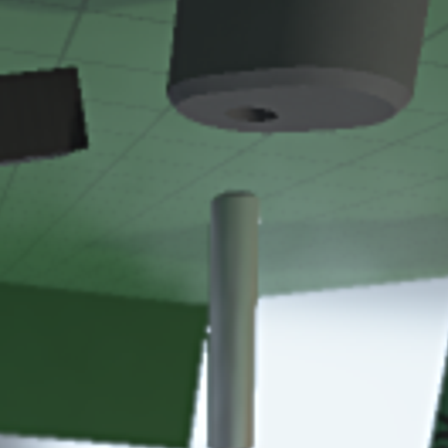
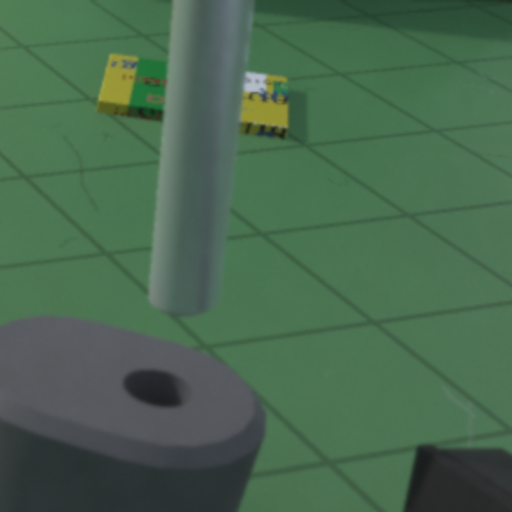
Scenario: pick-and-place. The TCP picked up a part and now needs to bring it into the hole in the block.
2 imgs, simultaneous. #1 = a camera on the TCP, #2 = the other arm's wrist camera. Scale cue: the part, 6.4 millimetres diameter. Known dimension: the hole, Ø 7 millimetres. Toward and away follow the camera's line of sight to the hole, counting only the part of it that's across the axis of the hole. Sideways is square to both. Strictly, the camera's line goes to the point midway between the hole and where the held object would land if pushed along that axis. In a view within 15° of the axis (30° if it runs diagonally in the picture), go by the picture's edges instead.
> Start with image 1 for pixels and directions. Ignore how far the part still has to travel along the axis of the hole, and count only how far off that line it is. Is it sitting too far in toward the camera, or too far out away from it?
Too far in toward the camera
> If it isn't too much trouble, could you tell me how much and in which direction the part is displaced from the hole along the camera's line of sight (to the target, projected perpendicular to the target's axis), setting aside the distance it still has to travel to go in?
0.8 mm toward the camera
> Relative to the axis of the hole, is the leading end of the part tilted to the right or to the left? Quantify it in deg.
Left, 7.0°
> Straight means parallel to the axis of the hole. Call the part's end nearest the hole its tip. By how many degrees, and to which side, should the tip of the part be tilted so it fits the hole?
7.0° to the right
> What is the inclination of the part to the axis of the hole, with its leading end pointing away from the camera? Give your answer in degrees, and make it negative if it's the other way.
5.3
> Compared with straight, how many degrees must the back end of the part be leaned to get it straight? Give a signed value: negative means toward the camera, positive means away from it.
+5.3°
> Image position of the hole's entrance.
(250, 114)
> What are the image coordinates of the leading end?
(234, 196)
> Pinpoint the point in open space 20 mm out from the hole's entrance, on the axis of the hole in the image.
(229, 271)
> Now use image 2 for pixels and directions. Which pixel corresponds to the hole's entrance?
(157, 388)
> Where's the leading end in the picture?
(183, 303)
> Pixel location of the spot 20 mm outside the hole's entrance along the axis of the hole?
(209, 208)
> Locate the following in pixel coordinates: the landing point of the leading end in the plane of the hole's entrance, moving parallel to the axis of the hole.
(157, 393)
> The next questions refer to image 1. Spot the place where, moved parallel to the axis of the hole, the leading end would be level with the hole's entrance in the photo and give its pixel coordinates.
(246, 112)
